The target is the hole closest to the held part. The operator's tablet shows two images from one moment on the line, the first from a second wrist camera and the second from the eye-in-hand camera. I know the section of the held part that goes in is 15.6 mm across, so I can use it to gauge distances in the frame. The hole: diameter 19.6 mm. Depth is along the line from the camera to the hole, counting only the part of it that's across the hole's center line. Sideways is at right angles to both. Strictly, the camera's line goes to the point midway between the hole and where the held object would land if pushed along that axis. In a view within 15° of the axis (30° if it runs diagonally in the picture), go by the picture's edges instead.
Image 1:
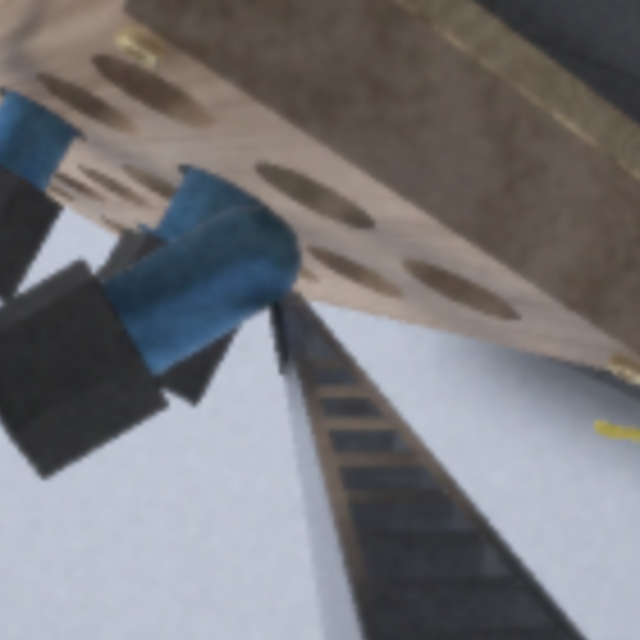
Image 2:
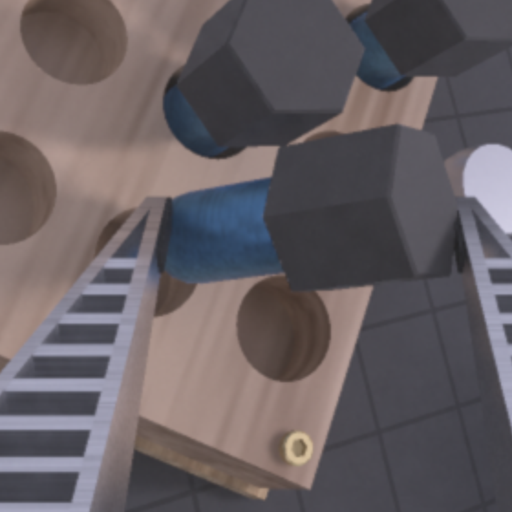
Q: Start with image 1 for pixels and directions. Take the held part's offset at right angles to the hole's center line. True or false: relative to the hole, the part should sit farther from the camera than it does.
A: False
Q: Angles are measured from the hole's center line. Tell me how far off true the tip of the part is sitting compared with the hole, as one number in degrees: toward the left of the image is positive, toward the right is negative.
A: -31°
